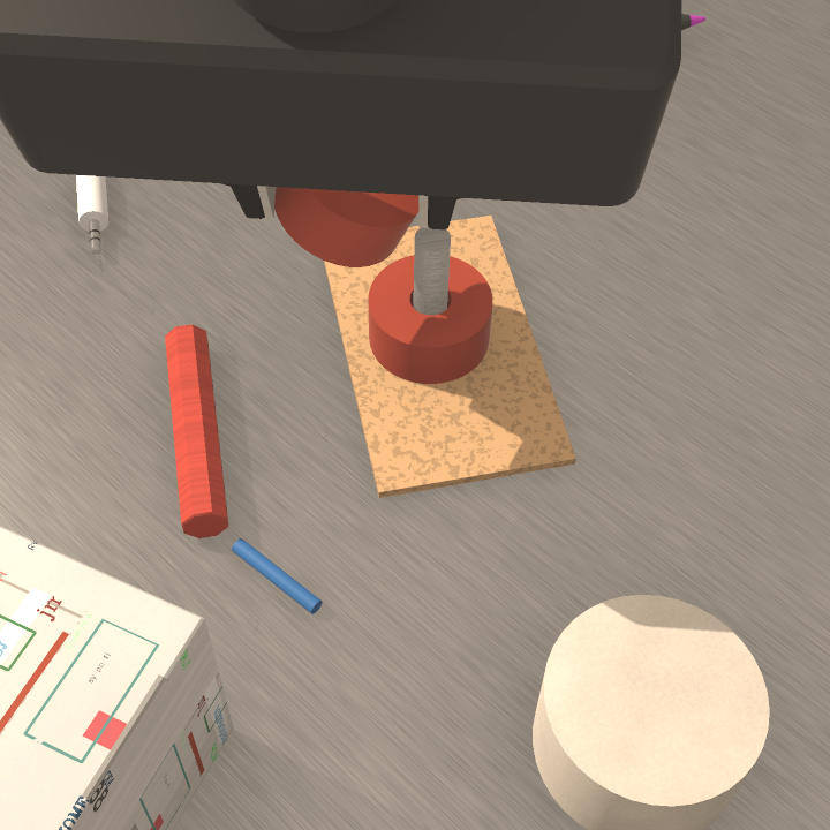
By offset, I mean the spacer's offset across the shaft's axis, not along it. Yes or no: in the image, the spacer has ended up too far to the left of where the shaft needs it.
Yes
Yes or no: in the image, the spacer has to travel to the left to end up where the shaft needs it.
No
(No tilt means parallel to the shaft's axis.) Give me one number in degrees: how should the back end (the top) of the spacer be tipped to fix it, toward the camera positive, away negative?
-3°
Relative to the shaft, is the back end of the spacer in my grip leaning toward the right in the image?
Yes
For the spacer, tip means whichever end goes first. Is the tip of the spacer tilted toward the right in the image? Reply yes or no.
no
